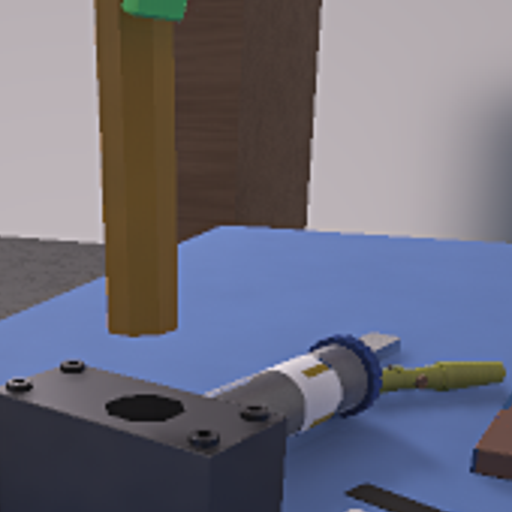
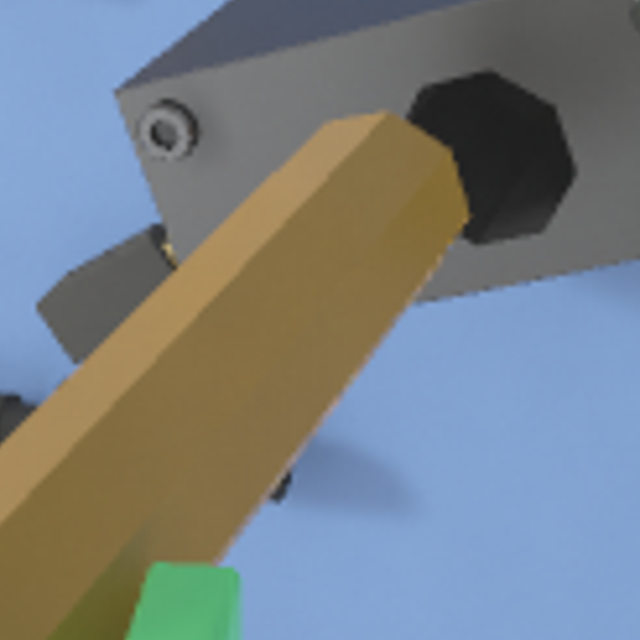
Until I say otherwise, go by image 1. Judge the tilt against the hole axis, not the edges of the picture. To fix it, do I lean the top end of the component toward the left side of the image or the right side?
Right side
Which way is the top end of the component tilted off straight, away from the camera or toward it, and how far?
Away from the camera, 2 degrees
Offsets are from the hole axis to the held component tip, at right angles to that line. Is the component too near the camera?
No
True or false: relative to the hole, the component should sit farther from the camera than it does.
False
